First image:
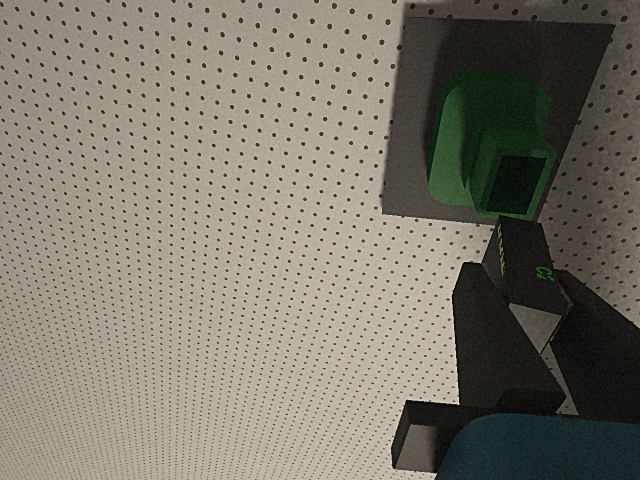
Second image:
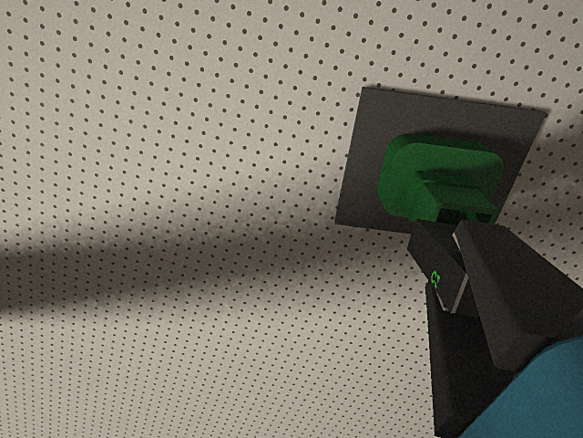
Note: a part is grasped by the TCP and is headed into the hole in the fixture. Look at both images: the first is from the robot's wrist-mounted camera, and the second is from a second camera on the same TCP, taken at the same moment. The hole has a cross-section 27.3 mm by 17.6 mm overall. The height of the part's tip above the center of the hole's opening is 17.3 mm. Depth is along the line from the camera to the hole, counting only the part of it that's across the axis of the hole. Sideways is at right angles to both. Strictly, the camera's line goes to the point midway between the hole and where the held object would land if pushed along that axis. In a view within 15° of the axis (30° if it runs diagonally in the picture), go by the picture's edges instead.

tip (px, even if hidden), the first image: (509,243)
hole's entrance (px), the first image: (514,186)
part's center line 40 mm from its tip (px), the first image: (517,305)
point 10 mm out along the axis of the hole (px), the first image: (520,196)
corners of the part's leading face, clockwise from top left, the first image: (500,216), (538,223), (517,269), (483,261)
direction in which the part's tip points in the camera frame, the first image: [0.32, -0.53, 0.79]
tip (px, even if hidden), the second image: (436,237)
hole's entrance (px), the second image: (460,225)
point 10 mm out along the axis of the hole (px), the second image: (468,235)
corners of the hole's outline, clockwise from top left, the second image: (440,208), (492,214), (479,242), (430,236)
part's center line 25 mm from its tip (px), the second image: (458,260)
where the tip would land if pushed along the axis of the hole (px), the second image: (426,220)
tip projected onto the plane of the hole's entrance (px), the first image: (500,222)
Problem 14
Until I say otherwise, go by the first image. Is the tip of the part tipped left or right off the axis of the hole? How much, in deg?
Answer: right, 7 deg
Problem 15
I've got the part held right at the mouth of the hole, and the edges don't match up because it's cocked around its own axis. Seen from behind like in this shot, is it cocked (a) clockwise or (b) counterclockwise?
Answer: a
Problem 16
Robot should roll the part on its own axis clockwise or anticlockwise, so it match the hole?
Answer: anticlockwise
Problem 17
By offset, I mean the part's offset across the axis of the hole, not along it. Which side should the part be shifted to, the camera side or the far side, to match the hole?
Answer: The camera side, 15.0 mm.
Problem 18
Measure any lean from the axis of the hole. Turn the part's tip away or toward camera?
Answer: toward
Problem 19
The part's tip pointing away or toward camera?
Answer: away
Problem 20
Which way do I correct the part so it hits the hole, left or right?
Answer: right
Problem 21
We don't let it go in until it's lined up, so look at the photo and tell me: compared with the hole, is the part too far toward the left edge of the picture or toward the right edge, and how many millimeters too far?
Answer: Toward the left edge, 11.5 mm
